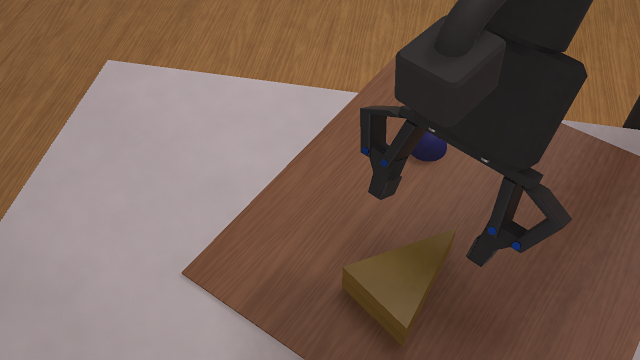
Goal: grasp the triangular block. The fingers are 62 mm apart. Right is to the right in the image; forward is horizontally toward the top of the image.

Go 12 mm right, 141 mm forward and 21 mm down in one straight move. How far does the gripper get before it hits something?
All the way
